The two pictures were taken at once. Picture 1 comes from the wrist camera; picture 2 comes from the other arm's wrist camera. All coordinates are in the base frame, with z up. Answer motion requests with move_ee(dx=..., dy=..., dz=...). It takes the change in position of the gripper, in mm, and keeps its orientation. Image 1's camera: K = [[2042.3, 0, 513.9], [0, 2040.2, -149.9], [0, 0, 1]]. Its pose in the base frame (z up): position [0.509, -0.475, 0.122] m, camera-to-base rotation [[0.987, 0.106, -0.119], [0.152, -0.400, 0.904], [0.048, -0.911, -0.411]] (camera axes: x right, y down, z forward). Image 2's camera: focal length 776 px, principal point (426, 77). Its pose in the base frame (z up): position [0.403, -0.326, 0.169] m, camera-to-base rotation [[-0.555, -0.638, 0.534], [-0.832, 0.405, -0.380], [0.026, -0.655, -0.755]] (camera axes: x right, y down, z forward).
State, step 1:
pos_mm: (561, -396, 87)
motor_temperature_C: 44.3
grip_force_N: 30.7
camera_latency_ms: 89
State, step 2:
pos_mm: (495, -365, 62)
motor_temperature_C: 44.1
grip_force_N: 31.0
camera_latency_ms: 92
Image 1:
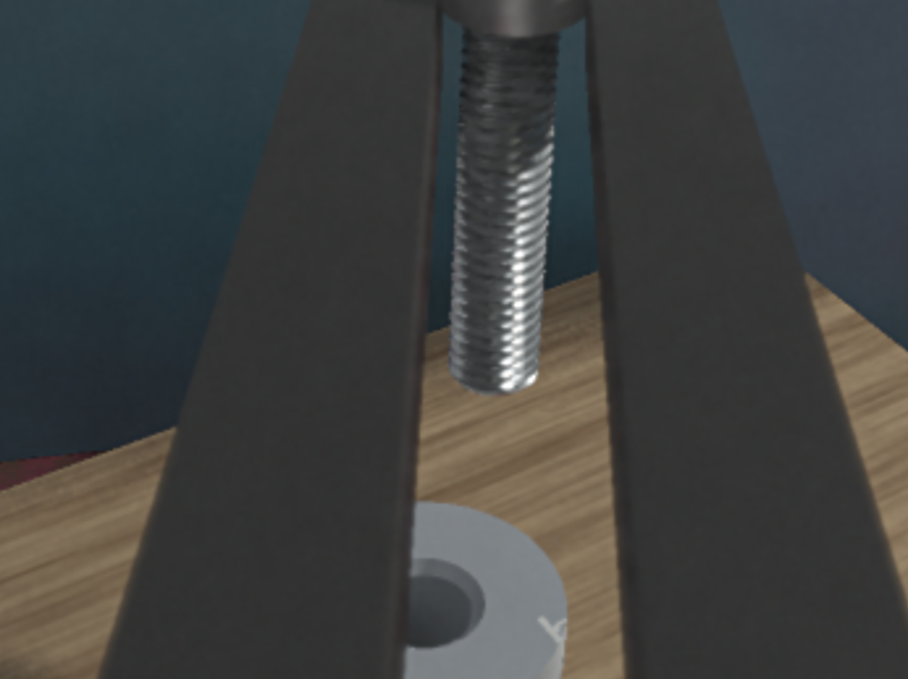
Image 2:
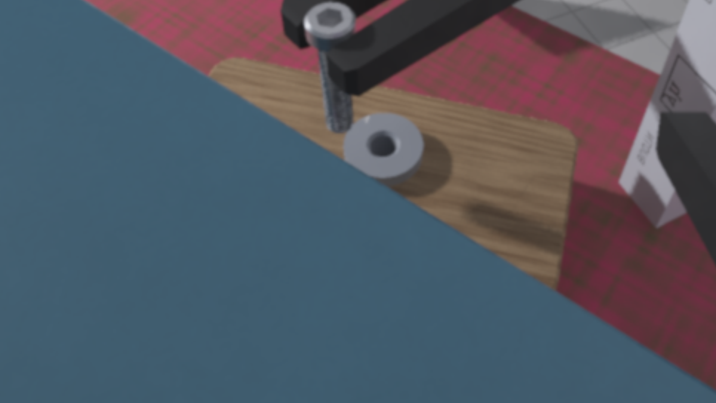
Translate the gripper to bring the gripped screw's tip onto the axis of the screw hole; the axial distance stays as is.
move_ee(dx=-2, dy=-9, dz=0)
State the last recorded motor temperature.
44.1 C
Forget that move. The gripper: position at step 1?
(561, -396, 87)
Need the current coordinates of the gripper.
(495, -365, 62)
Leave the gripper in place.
move_ee(dx=0, dy=0, dz=0)
